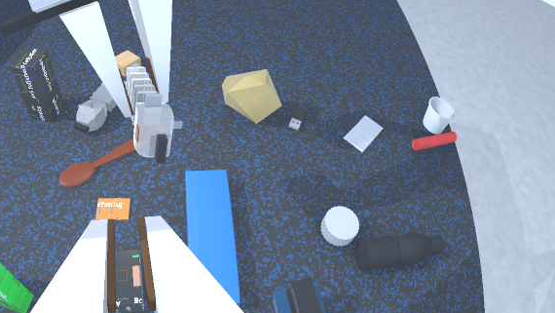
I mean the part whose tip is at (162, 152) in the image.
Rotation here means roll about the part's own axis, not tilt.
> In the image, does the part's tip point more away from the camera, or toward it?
toward
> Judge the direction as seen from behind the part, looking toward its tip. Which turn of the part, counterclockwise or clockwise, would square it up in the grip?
clockwise
